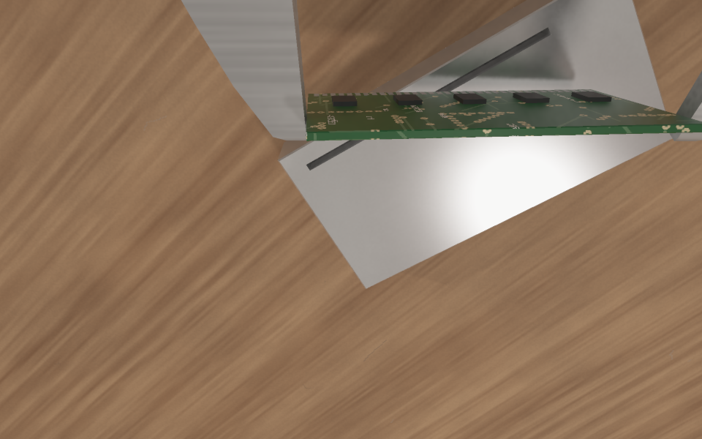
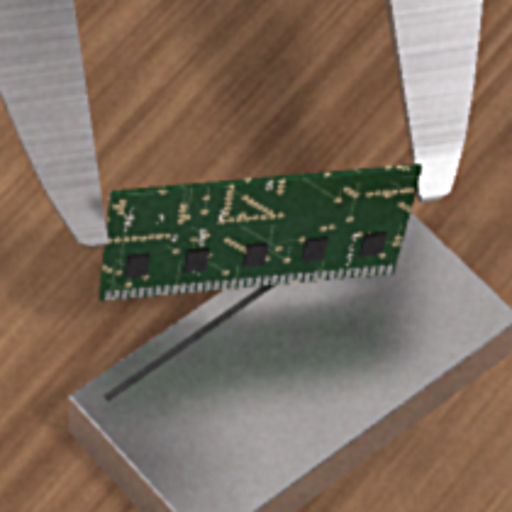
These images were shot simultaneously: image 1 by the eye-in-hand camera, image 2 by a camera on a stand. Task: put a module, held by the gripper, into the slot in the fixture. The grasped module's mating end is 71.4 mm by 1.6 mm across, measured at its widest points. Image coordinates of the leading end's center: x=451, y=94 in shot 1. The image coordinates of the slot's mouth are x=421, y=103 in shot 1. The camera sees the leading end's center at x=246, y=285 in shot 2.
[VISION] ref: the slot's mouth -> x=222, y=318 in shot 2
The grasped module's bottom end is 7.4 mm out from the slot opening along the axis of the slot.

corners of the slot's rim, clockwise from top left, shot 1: x=309, y=163, x=544, y=29, x=547, y=36, x=312, y=168
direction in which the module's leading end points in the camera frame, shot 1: [-0.07, -0.39, 0.92]
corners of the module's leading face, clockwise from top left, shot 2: x=104, y=295, x=386, y=269, x=387, y=274, x=105, y=301
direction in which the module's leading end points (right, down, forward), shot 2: [-0.04, 0.55, 0.83]
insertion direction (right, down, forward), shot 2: [0.01, 0.50, 0.86]
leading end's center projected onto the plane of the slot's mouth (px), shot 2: x=244, y=301
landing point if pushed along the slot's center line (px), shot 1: x=445, y=88
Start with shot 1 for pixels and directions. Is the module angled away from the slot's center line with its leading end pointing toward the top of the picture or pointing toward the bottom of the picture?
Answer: down
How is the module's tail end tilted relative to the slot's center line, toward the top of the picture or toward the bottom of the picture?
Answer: up
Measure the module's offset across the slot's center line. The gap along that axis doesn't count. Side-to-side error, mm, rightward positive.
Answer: 6.2 mm
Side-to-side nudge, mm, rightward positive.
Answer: -6.2 mm
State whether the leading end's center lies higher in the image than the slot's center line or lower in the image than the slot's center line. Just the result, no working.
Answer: higher
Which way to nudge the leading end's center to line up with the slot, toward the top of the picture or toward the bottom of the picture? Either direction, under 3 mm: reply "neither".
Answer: down
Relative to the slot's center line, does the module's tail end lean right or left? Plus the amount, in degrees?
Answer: right, 3°
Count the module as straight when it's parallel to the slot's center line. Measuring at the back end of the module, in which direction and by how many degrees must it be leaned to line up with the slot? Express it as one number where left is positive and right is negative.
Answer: +3°
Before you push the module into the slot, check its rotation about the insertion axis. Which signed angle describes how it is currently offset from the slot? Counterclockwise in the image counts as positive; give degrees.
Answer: -30°
